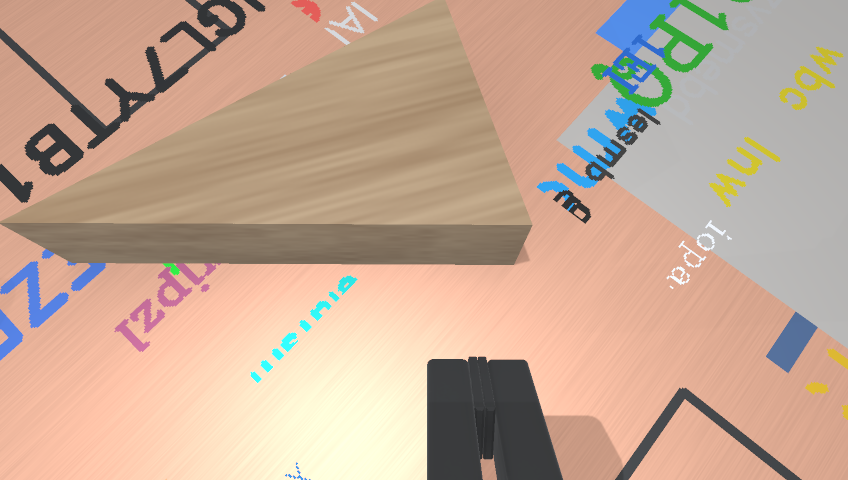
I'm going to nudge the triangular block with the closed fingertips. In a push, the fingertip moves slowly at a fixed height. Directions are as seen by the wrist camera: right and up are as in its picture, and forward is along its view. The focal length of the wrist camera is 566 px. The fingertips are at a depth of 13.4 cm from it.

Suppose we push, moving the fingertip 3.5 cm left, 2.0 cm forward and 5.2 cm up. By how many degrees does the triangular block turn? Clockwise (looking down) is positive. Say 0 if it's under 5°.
0

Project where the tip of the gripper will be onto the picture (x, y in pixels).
(339, 171)
